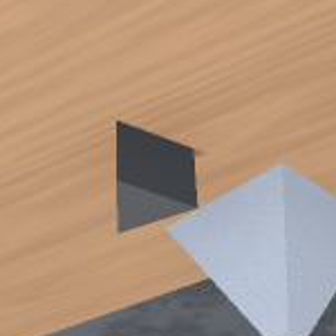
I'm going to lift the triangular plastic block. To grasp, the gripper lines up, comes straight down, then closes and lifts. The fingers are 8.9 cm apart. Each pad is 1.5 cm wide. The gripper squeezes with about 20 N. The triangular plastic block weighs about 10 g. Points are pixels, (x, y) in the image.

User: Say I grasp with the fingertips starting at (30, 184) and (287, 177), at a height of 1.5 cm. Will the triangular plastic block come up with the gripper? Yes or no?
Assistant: Yes
